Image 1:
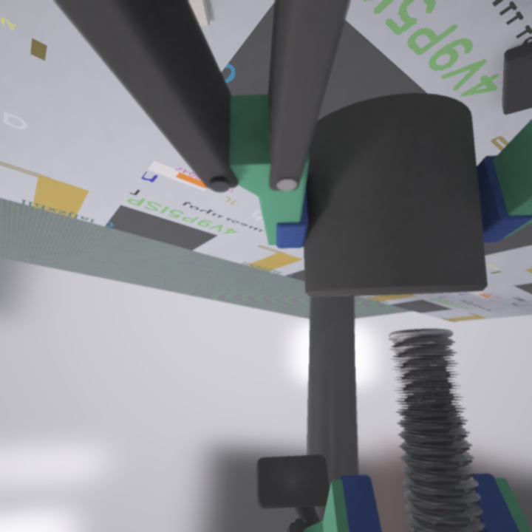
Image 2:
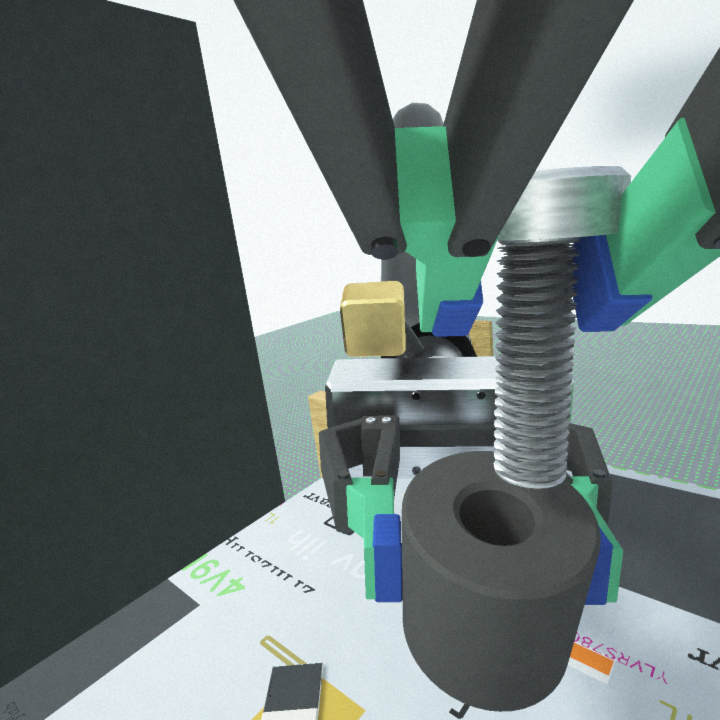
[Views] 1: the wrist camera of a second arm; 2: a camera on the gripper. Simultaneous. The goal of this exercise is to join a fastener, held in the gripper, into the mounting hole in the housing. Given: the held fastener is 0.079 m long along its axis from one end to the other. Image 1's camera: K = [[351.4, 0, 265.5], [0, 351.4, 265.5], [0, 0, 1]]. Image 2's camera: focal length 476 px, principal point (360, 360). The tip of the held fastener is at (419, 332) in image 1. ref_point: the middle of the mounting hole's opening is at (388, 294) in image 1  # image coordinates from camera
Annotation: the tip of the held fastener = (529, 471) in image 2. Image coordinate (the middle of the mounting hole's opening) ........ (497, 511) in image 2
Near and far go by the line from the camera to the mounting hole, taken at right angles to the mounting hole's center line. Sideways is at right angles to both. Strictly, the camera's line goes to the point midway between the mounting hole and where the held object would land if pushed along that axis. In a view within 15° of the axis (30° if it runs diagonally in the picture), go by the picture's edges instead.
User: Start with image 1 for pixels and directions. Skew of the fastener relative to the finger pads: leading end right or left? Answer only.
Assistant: Right

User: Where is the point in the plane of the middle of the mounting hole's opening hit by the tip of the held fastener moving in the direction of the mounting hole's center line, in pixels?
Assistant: (416, 293)

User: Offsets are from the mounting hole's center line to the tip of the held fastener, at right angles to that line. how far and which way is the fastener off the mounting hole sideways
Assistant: 8.8 mm right

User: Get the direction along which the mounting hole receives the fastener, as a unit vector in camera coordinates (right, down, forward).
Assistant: [-0.03, -0.99, 0.10]

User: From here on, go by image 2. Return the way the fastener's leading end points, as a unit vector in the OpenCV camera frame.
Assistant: [0.06, 0.96, 0.28]

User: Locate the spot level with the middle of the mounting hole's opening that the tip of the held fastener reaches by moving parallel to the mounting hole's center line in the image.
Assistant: (524, 504)

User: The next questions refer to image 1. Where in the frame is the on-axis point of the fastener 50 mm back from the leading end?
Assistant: (443, 513)

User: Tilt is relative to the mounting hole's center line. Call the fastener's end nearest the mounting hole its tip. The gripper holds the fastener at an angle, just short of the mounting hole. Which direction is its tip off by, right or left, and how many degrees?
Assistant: Left, 3 degrees

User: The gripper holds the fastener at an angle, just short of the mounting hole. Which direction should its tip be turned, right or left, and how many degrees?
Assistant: Right, 3 degrees

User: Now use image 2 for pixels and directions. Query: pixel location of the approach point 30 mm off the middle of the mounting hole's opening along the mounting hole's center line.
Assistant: (507, 428)

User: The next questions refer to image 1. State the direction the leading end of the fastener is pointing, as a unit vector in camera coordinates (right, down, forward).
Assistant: [0.01, -0.95, 0.31]

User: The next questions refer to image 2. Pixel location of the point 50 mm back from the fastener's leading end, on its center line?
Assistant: (536, 296)

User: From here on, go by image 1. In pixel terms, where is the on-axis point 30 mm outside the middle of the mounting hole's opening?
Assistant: (394, 386)

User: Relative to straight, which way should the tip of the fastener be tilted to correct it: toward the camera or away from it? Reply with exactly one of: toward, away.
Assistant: toward

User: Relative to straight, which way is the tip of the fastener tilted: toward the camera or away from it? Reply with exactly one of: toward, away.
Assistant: away

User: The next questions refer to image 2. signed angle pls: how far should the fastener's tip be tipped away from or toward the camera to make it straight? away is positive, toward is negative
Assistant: +11°

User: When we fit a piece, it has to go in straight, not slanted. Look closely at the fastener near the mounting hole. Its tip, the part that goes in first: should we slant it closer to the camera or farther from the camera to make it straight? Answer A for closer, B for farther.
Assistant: B
